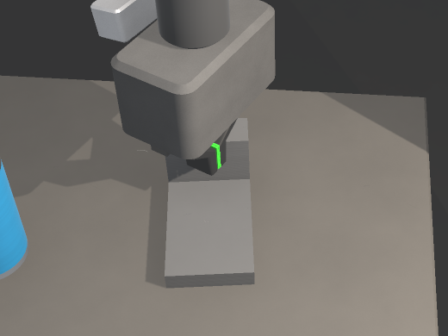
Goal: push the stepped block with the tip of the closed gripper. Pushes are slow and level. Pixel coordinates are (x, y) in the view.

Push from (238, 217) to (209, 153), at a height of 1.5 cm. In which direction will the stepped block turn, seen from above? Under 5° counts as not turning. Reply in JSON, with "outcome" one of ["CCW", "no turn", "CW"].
{"outcome": "CCW"}
